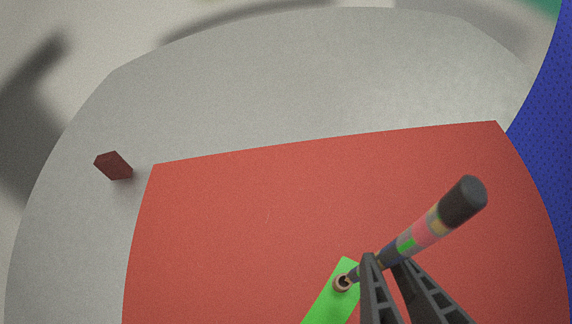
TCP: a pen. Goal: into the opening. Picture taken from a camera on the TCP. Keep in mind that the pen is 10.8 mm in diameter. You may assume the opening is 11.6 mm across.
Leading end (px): (345, 280)
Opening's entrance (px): (344, 281)
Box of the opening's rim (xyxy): [338, 275, 350, 287]
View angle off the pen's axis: 17°
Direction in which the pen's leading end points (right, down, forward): [0.00, 0.63, 0.78]

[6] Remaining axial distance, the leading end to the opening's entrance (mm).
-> Hard to tell when looking along the axis: probably 18 to 41 mm. A look from the side would help.
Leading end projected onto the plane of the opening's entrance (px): (341, 283)

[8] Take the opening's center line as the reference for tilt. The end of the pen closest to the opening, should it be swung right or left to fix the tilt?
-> It should be swung right.

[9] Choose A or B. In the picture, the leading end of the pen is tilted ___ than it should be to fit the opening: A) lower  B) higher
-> A

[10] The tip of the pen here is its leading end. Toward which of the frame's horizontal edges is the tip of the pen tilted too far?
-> Toward the bottom edge
